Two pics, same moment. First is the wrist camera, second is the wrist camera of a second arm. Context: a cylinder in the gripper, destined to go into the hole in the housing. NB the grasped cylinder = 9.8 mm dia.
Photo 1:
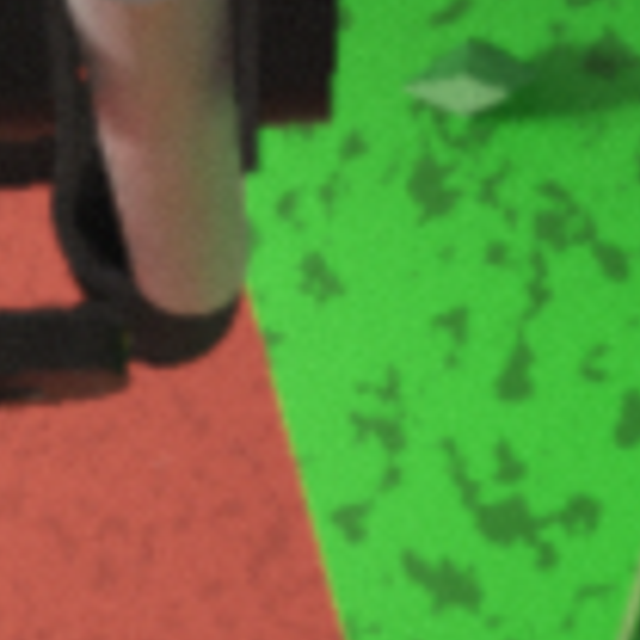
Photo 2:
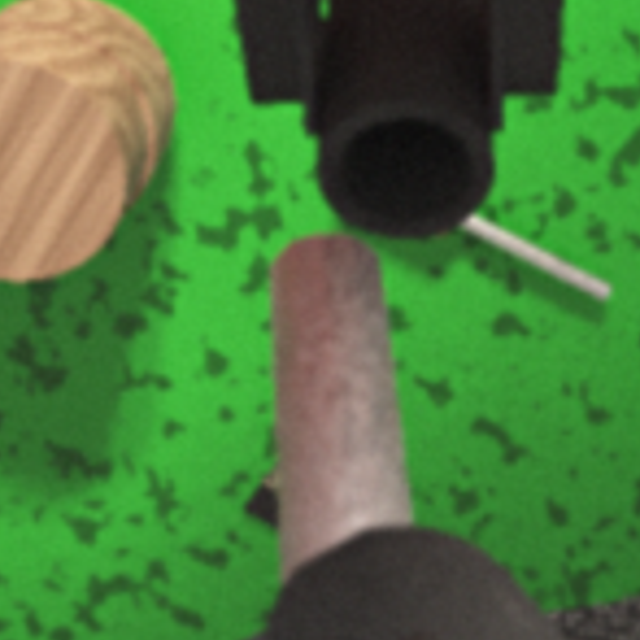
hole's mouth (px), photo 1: (140, 205)
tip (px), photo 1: (191, 258)
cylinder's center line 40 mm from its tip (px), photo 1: (160, 58)
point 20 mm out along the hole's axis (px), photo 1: (123, 138)
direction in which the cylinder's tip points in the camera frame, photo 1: [0.05, 0.33, 0.94]
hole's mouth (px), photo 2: (405, 175)
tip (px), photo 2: (325, 274)
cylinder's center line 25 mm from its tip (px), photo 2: (344, 507)
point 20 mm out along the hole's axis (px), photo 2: (405, 339)
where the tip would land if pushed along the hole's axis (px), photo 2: (329, 213)
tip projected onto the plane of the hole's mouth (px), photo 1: (195, 279)

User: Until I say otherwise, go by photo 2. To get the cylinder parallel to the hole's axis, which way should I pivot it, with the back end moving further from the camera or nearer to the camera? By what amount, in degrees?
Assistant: 0°

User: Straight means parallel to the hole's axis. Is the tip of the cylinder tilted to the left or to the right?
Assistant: The tip is tilted to the left.

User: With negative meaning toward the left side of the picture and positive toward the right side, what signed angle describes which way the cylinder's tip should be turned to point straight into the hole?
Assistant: +5°

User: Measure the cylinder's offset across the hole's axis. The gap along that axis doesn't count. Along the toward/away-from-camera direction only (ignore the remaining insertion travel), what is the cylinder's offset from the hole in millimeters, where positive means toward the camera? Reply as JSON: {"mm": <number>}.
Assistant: {"mm": -4.7}

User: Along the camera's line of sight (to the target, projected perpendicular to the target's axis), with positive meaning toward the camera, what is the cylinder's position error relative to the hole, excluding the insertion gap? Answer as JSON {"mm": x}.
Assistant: {"mm": -4.7}

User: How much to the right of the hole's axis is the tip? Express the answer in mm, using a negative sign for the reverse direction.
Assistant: -6.7
